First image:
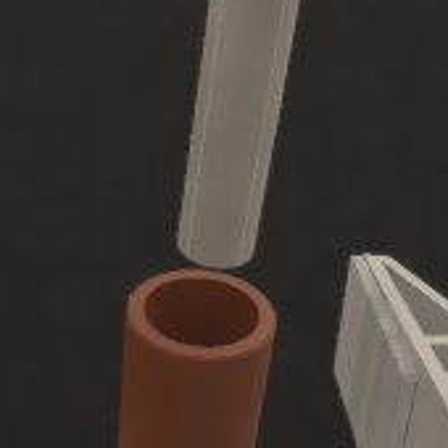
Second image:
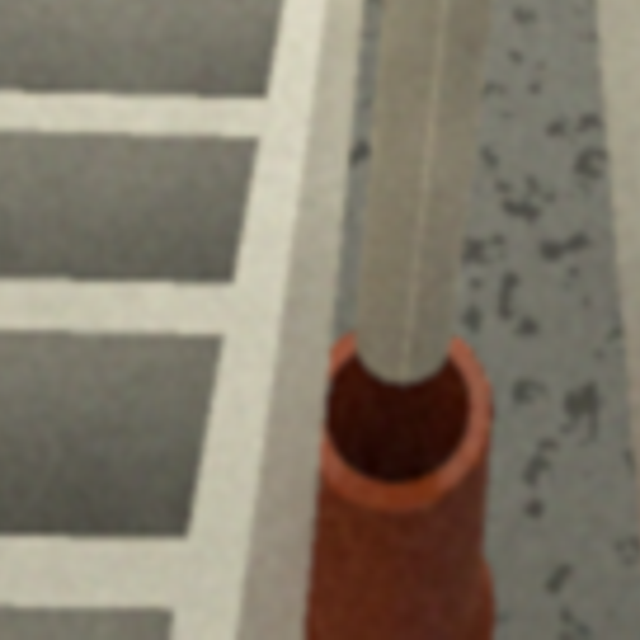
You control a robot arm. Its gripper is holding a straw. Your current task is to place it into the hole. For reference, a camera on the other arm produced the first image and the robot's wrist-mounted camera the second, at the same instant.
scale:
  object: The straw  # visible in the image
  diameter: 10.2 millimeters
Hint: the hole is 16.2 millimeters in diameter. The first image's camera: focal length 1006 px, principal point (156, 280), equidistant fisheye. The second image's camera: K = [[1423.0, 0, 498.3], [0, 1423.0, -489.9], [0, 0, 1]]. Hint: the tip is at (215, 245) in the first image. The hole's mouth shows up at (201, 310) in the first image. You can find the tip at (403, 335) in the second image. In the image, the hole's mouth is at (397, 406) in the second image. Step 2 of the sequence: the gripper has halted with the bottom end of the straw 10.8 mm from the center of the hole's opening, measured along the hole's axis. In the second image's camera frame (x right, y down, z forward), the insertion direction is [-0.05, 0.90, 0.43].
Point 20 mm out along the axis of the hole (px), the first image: (215, 185)
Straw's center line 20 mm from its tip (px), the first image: (236, 112)
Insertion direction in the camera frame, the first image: [-0.07, 0.82, 0.57]
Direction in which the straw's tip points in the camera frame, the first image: [-0.10, 0.79, 0.60]
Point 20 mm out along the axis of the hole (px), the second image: (401, 283)
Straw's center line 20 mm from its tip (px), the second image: (417, 203)
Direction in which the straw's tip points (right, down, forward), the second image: [-0.10, 0.90, 0.42]
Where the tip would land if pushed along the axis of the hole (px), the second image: (401, 399)
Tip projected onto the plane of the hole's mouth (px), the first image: (207, 310)
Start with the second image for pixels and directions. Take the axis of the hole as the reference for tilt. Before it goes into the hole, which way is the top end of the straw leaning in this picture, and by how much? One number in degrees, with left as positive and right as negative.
-3°
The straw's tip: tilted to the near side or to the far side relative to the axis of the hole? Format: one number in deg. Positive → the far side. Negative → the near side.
0
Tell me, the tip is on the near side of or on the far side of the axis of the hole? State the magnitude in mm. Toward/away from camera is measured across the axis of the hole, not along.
0.7 mm to the far side
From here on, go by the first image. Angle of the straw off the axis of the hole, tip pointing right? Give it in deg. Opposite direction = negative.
-2
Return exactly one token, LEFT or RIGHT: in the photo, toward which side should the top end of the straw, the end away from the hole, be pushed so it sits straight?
LEFT
